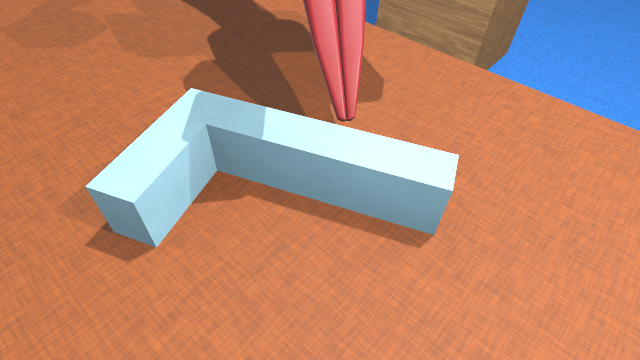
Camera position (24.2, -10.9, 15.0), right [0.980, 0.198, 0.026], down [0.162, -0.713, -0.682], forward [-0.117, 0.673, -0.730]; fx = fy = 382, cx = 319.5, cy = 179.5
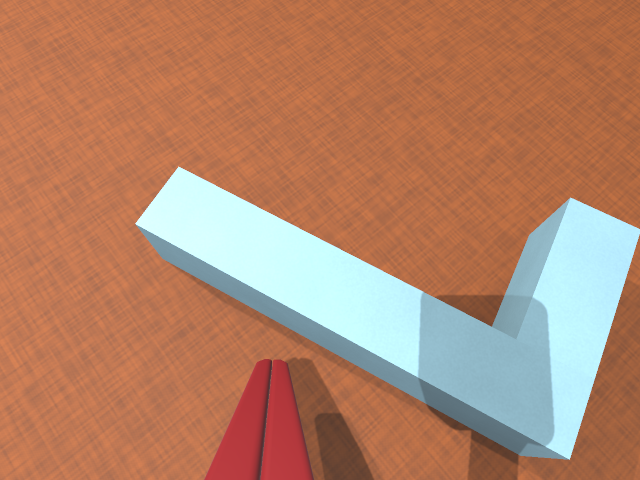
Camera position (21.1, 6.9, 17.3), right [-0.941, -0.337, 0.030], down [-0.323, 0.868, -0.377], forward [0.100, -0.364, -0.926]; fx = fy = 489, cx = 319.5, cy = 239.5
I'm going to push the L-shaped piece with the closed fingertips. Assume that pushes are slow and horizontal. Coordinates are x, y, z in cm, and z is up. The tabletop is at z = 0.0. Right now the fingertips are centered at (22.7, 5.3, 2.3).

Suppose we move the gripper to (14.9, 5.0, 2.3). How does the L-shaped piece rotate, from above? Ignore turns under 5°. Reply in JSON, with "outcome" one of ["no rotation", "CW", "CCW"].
{"outcome": "no rotation"}
